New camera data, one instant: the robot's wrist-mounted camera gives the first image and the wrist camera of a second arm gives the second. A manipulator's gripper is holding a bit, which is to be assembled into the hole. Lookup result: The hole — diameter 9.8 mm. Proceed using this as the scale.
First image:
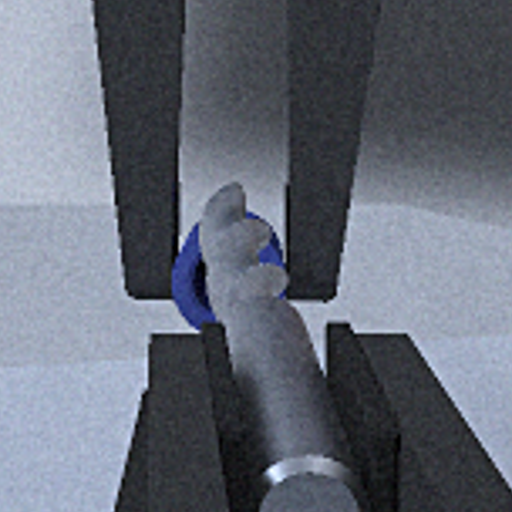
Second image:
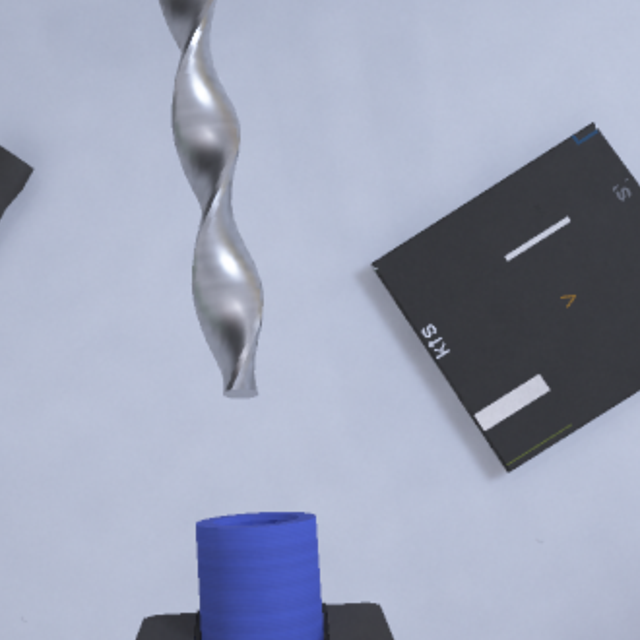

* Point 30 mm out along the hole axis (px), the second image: (242,289)
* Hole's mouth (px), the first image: (228,282)
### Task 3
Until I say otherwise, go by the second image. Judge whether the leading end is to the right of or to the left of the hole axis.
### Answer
Left
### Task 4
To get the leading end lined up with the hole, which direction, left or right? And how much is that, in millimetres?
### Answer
Right, 0.9 mm
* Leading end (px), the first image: (229,215)
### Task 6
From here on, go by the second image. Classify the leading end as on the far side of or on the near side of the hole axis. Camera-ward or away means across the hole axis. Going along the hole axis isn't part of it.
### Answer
Near side
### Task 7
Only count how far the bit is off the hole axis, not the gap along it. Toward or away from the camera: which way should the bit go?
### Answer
Away from the camera
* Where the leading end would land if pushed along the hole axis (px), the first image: (231,206)
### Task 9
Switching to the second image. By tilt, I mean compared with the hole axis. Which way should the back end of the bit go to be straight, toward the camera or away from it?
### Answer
Toward the camera, by 8°.
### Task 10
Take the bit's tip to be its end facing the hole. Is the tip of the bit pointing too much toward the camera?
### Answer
Yes
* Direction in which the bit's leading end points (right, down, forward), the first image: [0.00, -0.14, 0.99]
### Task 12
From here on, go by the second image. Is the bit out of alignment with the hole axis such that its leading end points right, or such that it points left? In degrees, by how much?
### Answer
Right, 4°
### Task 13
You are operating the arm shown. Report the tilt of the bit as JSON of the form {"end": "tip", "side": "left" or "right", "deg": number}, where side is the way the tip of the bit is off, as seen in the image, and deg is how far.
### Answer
{"end": "tip", "side": "right", "deg": 4}
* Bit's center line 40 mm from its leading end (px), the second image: (201,89)
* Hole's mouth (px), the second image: (255,519)
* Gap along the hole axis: 16.1 mm
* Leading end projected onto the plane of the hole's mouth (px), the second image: (249,530)
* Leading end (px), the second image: (241,394)
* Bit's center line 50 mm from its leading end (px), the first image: (257,323)
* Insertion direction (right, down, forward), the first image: [0.08, -0.01, 1.00]
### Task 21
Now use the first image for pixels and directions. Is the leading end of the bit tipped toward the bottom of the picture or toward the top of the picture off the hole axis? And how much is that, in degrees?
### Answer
Up, 8°
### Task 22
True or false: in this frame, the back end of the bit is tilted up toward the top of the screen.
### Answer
False
